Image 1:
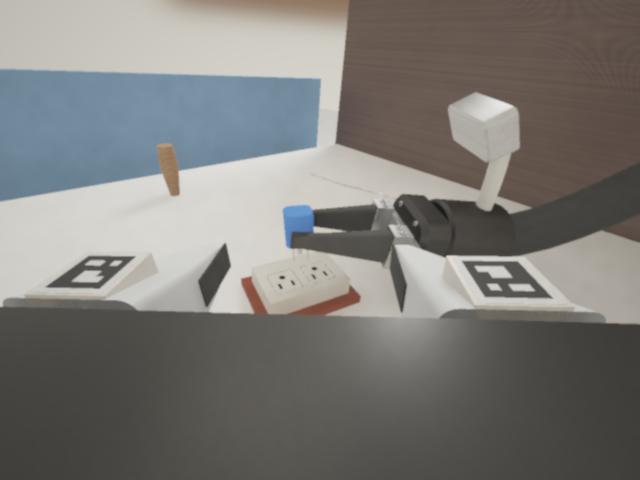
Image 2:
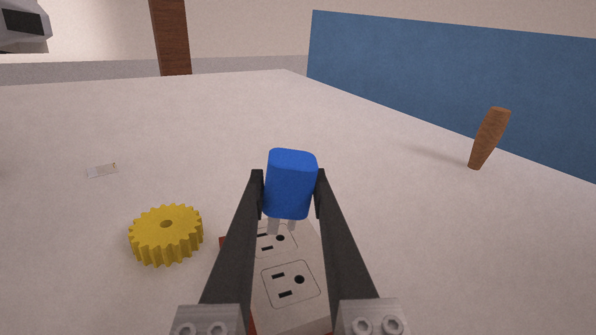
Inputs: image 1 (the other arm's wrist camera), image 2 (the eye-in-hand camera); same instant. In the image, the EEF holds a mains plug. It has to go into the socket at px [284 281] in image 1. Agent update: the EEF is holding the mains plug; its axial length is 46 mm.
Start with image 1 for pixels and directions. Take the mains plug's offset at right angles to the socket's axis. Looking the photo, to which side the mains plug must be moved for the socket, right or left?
Left

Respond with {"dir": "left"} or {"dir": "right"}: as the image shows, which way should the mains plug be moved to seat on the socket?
{"dir": "left"}

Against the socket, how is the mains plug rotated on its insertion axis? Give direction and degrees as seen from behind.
Clockwise 19.6°

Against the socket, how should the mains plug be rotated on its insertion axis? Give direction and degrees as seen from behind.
Anticlockwise 19.6°

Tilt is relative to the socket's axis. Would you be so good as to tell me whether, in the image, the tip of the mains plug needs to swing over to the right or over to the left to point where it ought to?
It needs to swing 5.2° over to the left.

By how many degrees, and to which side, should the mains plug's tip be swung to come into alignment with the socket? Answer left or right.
5.2 degrees, left

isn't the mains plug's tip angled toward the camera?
yes

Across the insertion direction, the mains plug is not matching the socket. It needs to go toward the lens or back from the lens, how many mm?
Toward the lens, 6.2 mm.

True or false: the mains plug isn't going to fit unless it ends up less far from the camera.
True
